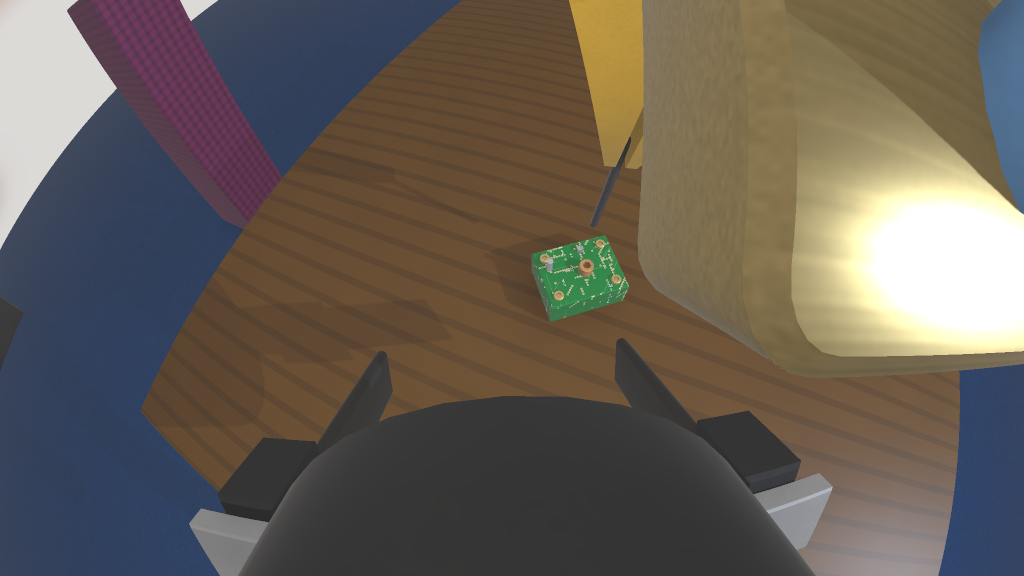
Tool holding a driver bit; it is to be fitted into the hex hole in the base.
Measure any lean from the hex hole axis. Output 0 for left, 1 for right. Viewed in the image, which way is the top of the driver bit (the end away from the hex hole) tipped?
1
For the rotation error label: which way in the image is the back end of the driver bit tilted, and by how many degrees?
Right, 5°
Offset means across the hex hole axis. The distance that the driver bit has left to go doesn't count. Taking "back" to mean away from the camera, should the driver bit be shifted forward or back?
forward
